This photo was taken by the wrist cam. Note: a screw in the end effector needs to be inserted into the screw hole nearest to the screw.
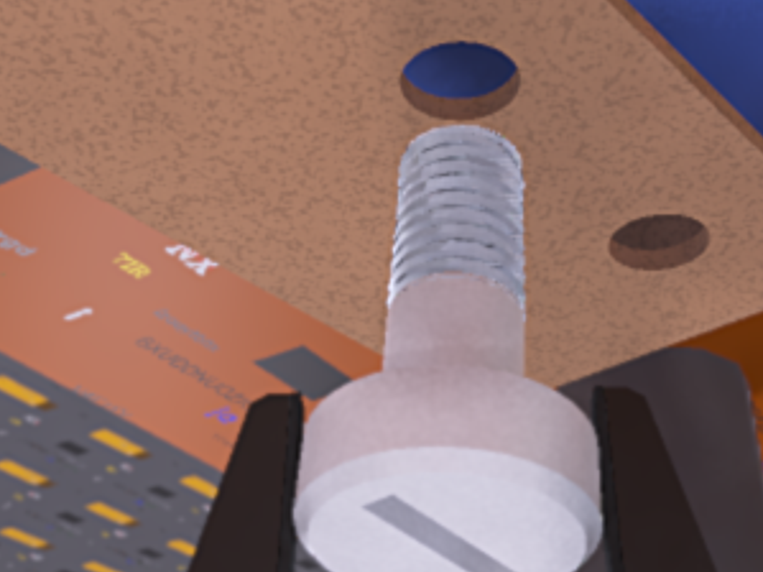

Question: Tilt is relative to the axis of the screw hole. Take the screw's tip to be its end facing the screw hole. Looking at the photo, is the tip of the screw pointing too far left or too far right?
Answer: It's pointing too far right.
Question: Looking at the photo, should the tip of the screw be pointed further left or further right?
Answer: It should be pointed further left.
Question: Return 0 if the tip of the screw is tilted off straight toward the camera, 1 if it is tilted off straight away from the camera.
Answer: 1
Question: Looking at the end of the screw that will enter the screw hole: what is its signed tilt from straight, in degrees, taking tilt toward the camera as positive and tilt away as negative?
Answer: -7°
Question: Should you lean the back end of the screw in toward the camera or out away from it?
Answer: away
